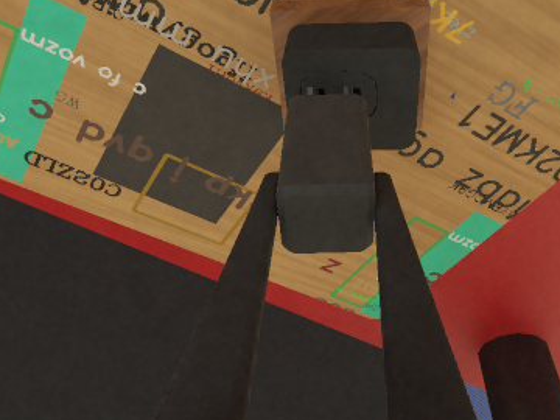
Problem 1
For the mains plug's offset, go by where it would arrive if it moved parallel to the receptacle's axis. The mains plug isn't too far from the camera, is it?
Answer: No, it isn't.
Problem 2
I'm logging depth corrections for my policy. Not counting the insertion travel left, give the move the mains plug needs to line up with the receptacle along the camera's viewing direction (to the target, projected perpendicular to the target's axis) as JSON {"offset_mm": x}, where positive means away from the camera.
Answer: {"offset_mm": 1.9}
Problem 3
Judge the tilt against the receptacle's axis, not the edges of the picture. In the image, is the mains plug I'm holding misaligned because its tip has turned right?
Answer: No
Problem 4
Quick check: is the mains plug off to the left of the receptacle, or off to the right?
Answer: It's off to the left.
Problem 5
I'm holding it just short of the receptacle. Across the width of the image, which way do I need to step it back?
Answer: To the right.
